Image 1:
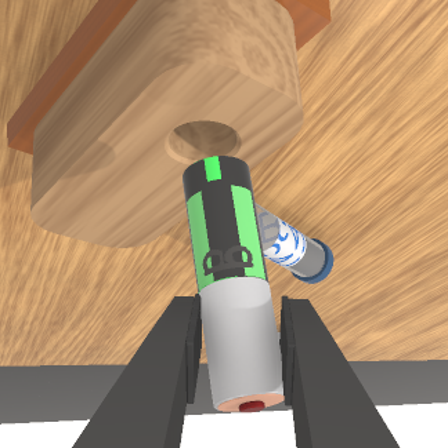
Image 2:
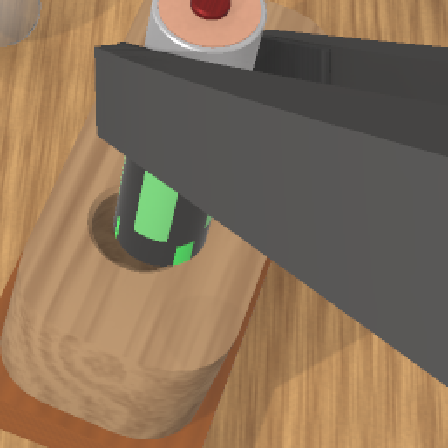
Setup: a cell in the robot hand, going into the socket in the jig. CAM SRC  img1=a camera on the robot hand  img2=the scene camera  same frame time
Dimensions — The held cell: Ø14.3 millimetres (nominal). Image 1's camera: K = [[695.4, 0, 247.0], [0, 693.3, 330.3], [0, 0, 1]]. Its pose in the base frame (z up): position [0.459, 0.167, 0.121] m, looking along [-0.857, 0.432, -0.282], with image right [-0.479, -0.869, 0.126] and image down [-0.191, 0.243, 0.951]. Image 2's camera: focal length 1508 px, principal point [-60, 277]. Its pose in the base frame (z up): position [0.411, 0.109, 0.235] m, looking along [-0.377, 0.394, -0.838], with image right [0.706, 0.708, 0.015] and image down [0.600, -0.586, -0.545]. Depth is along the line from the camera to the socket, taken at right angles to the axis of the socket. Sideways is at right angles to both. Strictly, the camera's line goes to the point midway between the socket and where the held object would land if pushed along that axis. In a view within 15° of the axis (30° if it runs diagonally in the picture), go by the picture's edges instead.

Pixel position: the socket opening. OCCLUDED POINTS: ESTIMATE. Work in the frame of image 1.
[203, 144]

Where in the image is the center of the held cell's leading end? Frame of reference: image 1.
[215, 173]

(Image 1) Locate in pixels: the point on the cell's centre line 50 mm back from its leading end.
[251, 403]

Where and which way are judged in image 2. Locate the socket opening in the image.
[140, 226]

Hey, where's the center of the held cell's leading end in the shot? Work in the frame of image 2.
[160, 228]

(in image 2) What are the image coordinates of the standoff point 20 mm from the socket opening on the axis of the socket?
[167, 154]

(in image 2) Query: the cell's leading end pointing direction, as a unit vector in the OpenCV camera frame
[0.00, 0.52, 0.85]

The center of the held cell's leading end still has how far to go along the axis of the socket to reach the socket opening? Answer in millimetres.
13 mm

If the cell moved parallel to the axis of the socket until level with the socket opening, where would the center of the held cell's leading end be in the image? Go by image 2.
[142, 272]

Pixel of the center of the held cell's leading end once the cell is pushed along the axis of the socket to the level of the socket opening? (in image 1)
[212, 121]

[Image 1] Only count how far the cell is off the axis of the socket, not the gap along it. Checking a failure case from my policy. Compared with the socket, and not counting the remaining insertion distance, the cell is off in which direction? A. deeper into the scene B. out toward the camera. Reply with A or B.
B

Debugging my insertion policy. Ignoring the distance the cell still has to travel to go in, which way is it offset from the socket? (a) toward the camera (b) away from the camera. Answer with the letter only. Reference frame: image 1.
a

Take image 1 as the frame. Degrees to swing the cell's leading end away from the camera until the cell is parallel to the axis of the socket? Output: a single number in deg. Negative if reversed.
+2

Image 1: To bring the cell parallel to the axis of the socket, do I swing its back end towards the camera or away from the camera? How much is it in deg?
Towards, 2°

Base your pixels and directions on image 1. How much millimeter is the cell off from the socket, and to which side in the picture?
2 mm to the right

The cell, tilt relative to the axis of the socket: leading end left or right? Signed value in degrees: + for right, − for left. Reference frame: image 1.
-5

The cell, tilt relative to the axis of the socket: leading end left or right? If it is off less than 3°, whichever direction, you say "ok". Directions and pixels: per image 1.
Left
